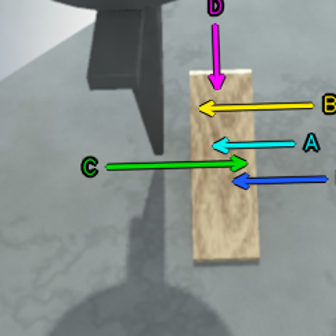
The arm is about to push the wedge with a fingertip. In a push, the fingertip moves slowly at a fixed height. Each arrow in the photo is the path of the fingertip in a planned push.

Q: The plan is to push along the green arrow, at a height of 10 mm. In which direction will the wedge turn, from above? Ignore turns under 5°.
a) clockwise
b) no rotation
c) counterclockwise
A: c
